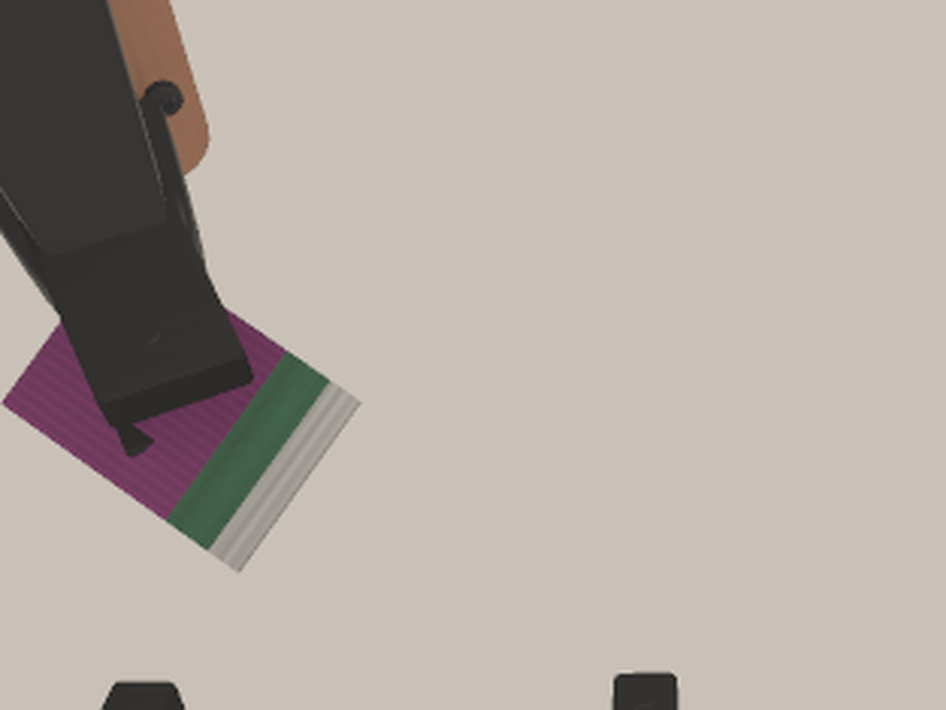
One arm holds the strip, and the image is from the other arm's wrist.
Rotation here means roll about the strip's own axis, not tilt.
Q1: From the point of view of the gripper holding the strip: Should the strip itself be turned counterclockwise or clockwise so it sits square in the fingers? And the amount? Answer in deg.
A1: 18° counterclockwise

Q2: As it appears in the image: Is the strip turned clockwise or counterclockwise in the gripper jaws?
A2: Counterclockwise

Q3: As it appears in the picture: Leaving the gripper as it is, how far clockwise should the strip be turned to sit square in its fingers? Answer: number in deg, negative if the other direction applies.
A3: 18

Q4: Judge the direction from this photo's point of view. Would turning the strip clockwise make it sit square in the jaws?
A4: Yes
